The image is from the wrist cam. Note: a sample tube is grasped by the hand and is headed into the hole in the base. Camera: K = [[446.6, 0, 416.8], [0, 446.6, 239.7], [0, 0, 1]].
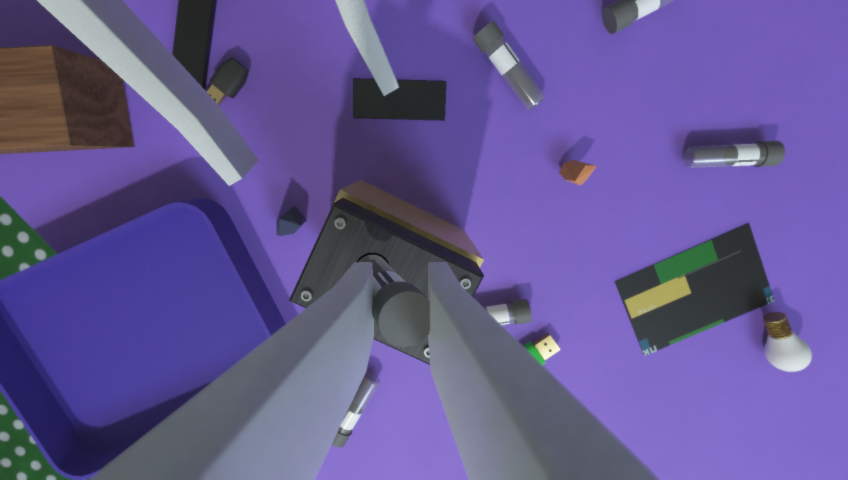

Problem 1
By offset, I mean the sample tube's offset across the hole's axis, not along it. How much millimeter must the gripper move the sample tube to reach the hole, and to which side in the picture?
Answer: 0.8 mm to the left
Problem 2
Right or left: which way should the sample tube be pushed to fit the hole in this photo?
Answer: It should be pushed to the left.
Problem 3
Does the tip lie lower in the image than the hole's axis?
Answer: no
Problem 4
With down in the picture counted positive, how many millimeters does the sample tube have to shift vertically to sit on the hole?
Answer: 2.9 mm
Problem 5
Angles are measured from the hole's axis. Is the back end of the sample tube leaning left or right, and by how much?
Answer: Right, 16°
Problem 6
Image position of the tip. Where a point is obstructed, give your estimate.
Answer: [371, 270]
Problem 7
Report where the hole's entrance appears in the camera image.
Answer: [372, 269]
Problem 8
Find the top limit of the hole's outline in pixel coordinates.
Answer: [372, 252]
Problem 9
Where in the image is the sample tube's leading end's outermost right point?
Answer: [386, 269]
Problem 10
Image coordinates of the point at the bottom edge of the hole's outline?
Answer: [373, 286]
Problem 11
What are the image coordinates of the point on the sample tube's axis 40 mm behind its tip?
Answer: [398, 307]
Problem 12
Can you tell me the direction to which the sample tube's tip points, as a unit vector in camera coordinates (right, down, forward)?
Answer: [-0.28, -0.18, 0.94]
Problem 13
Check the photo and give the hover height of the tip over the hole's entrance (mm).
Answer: 13.1 mm
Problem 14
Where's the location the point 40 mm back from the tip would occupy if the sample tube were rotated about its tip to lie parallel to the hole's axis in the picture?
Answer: [357, 310]
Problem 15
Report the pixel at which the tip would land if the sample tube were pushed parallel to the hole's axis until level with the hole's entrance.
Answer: [374, 262]
